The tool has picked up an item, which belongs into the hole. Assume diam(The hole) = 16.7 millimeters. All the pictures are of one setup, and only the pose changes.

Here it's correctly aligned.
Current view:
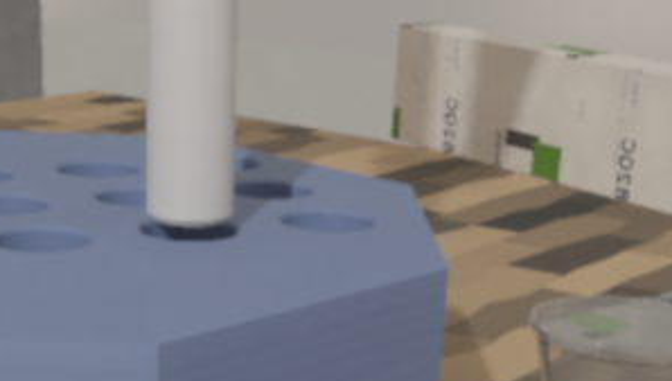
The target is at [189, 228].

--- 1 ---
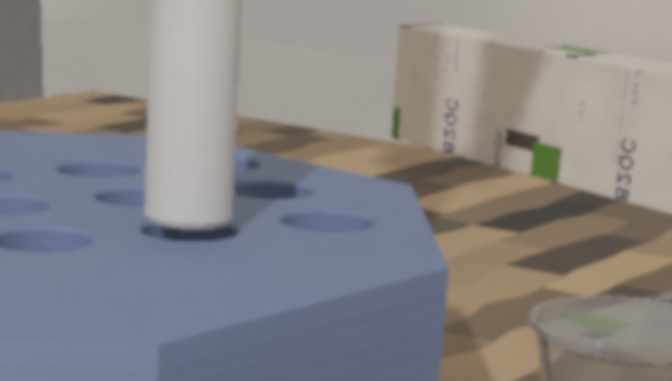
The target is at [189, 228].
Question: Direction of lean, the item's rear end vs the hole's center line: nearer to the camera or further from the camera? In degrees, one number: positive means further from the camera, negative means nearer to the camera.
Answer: 2.9
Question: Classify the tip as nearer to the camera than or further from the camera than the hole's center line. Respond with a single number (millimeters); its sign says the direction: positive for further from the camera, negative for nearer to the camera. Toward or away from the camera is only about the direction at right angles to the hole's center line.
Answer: -3.2
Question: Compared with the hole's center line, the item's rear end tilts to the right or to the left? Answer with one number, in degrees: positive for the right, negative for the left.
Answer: 1.5
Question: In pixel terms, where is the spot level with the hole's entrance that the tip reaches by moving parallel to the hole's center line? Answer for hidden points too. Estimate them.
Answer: [187, 233]
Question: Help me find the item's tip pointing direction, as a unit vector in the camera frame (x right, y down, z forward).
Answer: [-0.06, 0.93, 0.37]

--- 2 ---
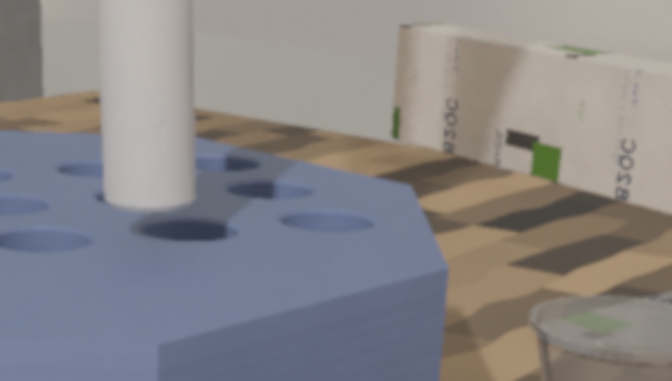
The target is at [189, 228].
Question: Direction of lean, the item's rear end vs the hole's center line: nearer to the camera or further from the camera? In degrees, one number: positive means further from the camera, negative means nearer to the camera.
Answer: 1.0
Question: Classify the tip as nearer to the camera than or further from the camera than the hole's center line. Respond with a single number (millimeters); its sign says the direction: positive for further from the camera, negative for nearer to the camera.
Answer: -12.2
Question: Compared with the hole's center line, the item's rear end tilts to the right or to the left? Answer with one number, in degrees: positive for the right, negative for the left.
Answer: -1.6
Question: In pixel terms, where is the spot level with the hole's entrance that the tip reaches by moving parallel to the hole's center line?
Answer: [150, 245]
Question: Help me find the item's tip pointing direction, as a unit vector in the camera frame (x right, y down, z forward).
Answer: [-0.01, 0.91, 0.41]

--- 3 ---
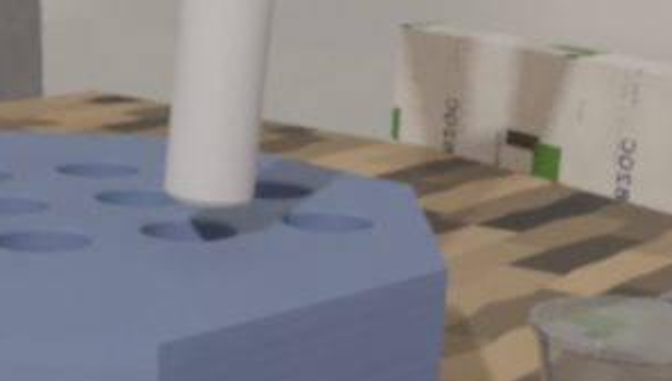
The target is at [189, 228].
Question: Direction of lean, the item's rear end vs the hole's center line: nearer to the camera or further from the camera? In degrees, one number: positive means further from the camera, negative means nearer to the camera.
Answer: 2.1
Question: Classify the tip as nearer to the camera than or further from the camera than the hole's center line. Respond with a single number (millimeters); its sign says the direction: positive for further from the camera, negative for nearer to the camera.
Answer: -6.7
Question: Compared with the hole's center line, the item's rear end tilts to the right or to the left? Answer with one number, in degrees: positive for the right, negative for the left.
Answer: 4.7
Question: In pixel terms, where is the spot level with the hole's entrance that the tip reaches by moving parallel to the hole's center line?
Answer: [207, 238]
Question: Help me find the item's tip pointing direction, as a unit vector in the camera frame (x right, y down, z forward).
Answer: [-0.12, 0.92, 0.38]

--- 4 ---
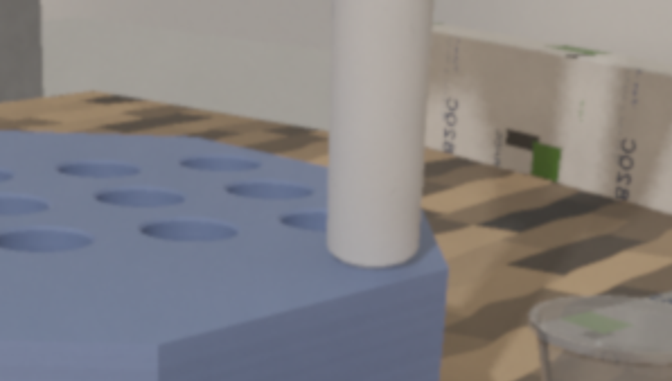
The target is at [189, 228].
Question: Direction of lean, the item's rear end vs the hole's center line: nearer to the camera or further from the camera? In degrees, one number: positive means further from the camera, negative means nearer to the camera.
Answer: -14.7
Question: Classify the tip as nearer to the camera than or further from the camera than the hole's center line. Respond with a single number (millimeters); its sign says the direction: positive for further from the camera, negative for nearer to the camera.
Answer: -16.2
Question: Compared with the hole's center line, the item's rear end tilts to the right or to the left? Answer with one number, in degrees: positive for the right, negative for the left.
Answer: -2.1
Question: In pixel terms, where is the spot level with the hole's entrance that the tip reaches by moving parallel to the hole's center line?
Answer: [371, 259]
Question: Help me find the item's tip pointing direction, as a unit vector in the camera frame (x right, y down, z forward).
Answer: [0.01, 0.77, 0.64]

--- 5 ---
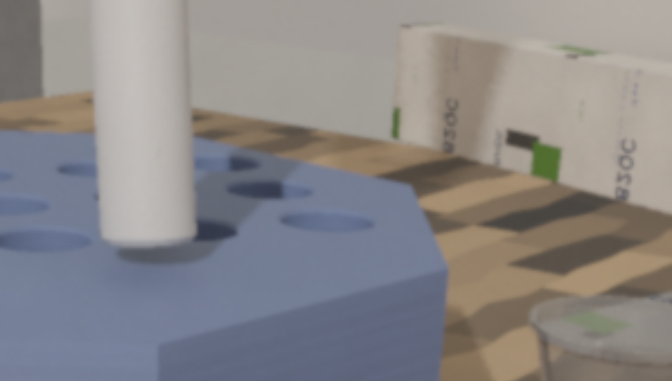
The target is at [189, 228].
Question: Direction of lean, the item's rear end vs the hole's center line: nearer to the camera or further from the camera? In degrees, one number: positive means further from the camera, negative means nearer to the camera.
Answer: 8.0
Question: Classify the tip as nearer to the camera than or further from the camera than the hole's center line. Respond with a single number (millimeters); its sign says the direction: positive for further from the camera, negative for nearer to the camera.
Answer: -24.2
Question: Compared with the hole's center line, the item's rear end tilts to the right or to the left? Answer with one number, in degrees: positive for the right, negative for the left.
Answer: -2.8
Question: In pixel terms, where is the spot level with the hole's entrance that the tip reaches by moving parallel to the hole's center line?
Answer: [148, 264]
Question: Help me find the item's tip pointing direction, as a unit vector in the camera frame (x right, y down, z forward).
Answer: [0.02, 0.96, 0.30]

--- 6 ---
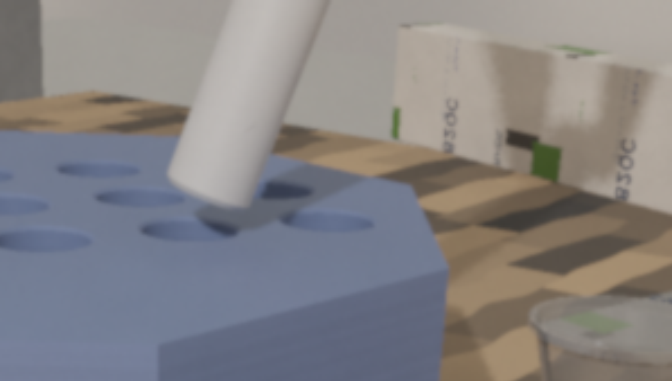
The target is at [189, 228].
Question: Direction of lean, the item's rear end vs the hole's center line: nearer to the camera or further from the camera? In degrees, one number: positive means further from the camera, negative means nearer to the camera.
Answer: 3.3
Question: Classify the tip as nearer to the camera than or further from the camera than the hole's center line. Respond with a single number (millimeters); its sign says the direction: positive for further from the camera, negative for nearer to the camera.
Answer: -3.7
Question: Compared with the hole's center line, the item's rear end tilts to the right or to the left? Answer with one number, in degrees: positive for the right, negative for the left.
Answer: 20.4
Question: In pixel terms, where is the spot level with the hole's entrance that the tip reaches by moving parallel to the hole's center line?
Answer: [205, 234]
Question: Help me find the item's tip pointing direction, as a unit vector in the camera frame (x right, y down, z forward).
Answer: [-0.38, 0.87, 0.33]

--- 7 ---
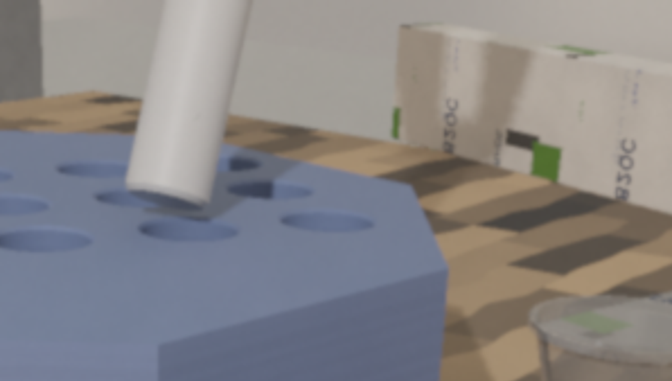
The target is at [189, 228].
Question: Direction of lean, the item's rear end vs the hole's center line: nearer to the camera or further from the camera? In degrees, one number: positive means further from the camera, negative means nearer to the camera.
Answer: 22.4
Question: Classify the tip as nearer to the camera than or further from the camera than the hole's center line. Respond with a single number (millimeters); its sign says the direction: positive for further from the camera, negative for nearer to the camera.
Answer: 4.2
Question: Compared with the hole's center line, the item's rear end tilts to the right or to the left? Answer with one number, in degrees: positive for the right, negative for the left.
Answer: 11.8
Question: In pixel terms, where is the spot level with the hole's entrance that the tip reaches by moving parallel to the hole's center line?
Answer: [165, 222]
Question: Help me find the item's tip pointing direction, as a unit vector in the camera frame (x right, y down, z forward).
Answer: [-0.22, 0.98, 0.03]
